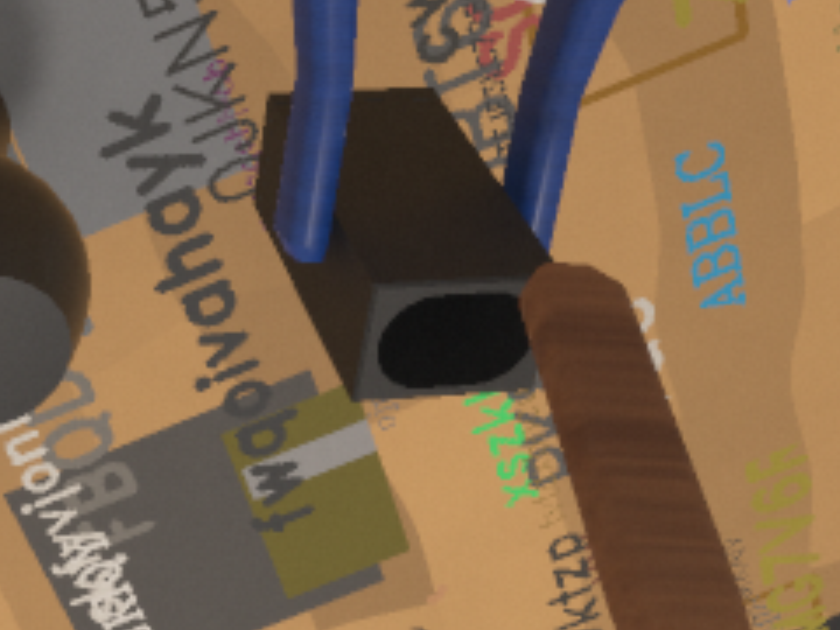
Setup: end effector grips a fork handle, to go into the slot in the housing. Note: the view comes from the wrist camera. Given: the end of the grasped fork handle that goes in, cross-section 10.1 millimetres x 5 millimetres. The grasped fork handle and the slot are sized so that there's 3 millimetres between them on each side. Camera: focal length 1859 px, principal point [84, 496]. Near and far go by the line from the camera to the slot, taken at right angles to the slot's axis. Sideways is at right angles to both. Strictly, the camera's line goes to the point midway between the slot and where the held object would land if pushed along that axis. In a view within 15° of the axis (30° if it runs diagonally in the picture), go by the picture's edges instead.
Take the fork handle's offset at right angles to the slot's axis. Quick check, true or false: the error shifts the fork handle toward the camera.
True

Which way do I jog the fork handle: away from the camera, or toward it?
away

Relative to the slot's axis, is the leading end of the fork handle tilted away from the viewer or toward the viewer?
away

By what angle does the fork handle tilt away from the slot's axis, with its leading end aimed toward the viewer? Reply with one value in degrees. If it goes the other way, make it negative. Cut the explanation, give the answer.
-8

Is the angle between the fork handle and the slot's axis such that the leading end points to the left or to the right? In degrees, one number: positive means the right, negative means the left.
9

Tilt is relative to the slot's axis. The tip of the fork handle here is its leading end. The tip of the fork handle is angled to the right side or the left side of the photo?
It is angled to the right side.
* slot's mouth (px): [456, 341]
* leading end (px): [565, 276]
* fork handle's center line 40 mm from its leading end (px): [657, 551]
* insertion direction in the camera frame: [-0.19, -0.63, 0.75]
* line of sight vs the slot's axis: 41°
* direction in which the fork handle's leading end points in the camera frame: [0.02, -0.63, 0.78]
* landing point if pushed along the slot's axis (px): [557, 264]
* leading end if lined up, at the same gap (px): [464, 353]
